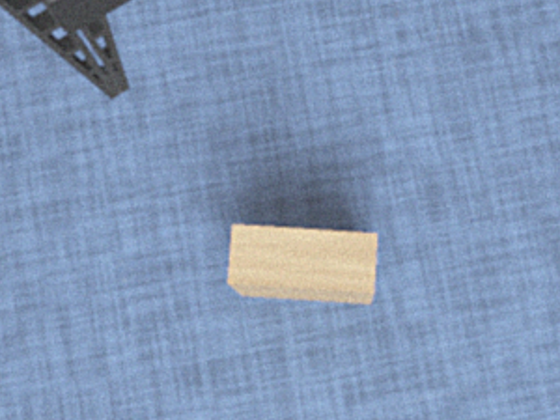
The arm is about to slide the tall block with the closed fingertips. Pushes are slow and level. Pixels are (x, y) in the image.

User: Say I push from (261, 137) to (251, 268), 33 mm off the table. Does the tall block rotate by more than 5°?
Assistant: Yes.

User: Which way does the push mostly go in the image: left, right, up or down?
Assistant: down
